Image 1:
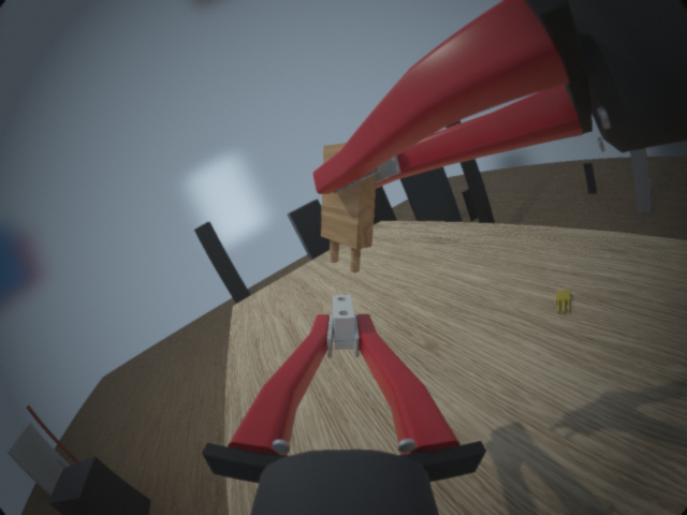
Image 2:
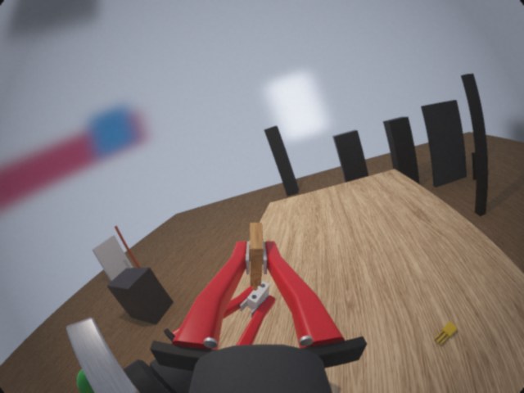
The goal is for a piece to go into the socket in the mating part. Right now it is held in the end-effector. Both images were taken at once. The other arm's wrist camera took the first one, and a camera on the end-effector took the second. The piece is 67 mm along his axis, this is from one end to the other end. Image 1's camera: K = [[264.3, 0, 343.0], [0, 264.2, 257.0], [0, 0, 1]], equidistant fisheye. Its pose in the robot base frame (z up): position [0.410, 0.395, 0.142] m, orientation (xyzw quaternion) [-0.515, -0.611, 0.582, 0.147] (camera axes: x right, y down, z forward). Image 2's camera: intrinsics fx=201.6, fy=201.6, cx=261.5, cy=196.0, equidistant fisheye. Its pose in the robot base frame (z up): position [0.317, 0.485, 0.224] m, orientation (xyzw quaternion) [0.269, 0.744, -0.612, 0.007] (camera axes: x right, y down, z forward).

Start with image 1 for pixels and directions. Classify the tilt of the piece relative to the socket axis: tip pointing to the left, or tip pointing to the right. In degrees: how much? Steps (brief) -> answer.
Tip at [343, 266]
30 mm back along its center line: [346, 213]
If it were straight, that would be at [343, 213]
The difference has a component of 2.0 px to the right
At about 1.86 px/mm, that's 2.0 / 1.86 = 1.1 mm
Its tail end leans asin(1.1 / 30) = 2° that way, so its tip points to the left
Answer: 2° left
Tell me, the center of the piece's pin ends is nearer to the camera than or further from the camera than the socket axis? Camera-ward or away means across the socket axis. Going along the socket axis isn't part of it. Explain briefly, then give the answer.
Image 1: tip at [343, 266], socket at [342, 305]
Image 2: tip at [255, 281], socket at [258, 291]
Let g be the gap along the axis, d the offset away from image 1's camera, and s the offset to the right in image 1
s ≈ 0.6 mm
In image 1 it looks 22.1 mm out along the axis: 0.89 g + 0.46 d = 22.1
In image 2 it looks -3.8 mm across the axis (right is positive): 0.58 d + 0.82 s = -3.8
Solving: g = 28.7 mm, d = -7.4 mm
Answer: nearer
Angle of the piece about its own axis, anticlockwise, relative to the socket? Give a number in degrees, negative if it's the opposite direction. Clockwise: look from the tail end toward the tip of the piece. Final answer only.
33
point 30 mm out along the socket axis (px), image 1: [342, 260]
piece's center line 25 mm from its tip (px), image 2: [255, 266]
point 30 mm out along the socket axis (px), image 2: [258, 275]
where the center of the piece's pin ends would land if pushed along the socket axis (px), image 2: [255, 295]
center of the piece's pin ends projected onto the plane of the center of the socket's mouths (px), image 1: [343, 311]
